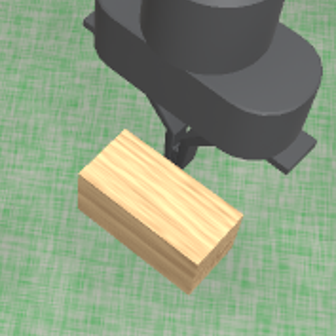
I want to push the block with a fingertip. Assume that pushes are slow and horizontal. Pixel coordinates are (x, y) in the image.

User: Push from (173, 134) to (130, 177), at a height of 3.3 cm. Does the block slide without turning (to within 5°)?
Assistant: No.
